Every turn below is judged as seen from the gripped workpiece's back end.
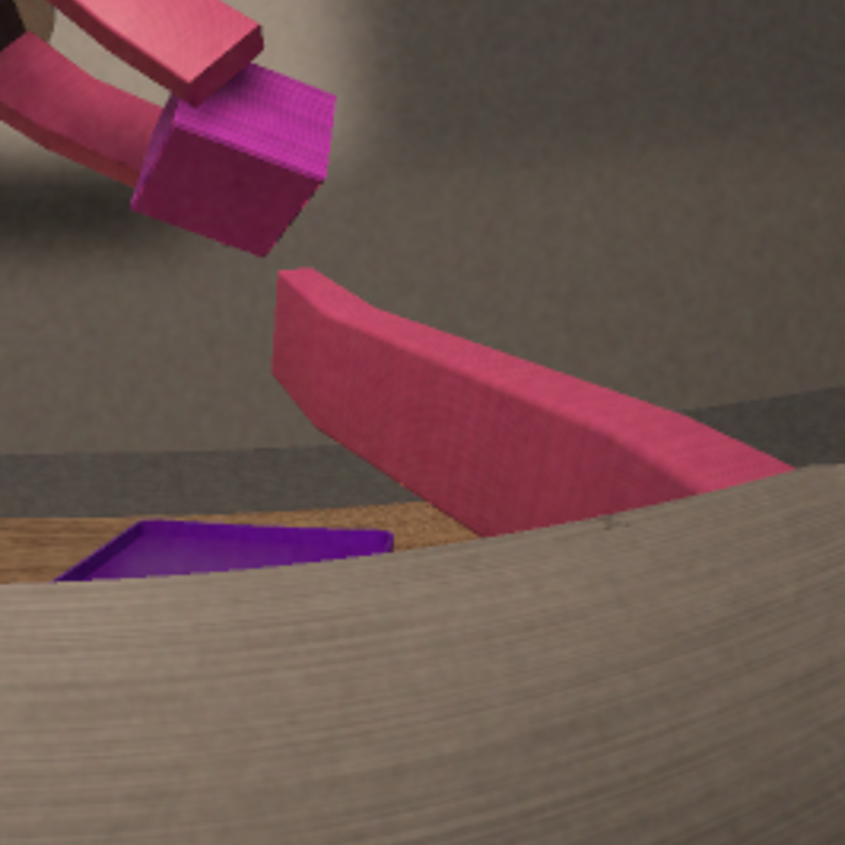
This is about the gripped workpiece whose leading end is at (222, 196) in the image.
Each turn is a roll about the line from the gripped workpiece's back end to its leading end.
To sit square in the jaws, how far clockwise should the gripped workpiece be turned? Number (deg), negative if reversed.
27
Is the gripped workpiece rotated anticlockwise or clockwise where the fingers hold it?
Anticlockwise
